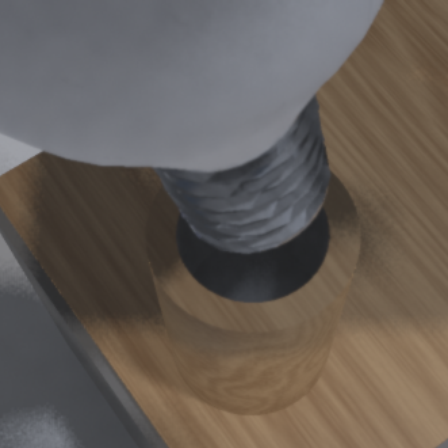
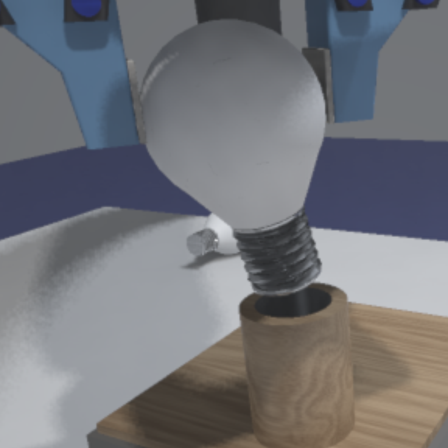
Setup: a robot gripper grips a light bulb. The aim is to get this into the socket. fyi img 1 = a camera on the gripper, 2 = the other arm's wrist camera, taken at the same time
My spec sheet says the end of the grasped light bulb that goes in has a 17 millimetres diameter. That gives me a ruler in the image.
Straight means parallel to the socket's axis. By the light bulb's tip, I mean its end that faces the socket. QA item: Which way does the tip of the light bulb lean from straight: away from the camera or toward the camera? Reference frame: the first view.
The tip leans 3° away from the camera.
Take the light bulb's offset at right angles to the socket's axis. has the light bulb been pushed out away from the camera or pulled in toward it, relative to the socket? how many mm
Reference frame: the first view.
pushed out away from the camera, 3.0 mm
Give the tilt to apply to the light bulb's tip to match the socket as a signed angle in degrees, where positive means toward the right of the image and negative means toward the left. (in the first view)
-13°
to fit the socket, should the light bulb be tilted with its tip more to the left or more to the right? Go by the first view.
left
